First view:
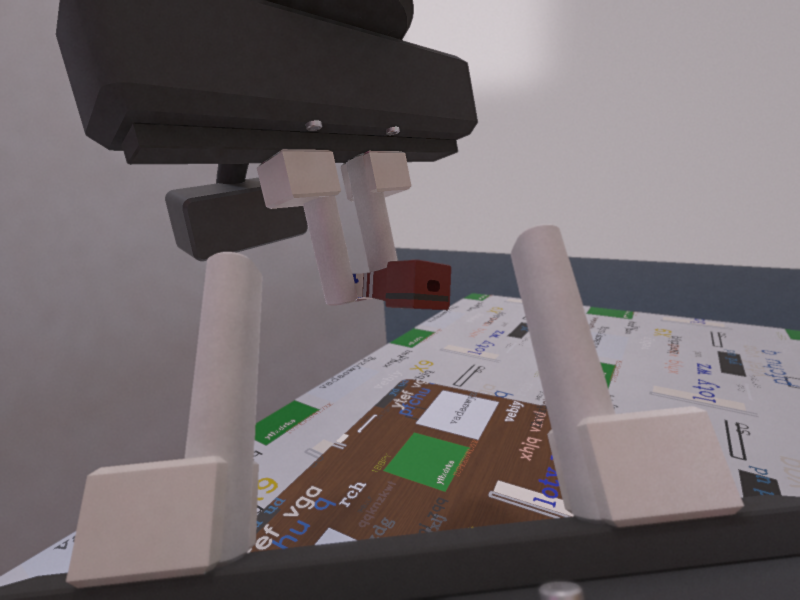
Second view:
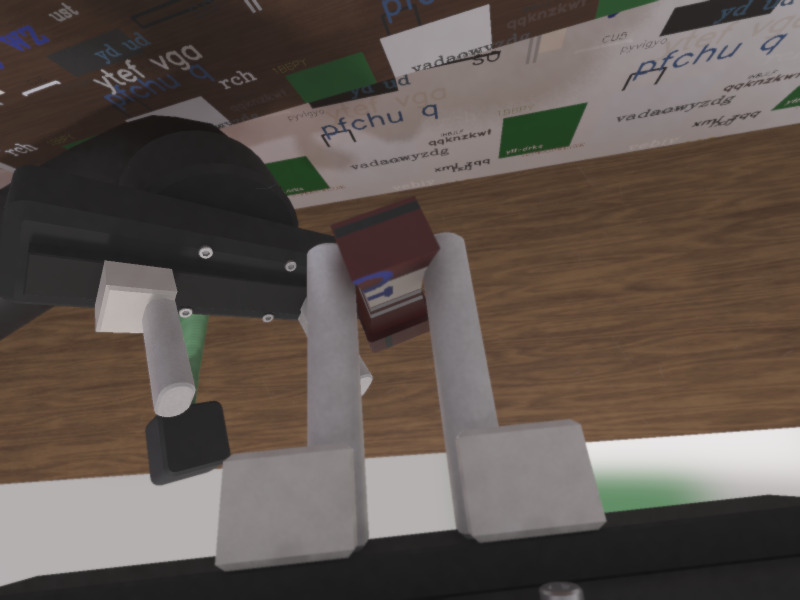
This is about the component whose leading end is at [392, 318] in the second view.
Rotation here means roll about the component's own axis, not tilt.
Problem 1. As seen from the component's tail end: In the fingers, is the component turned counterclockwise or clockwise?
counterclockwise
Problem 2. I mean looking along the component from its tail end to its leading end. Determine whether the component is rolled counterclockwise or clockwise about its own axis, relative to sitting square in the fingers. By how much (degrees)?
counterclockwise, 17°
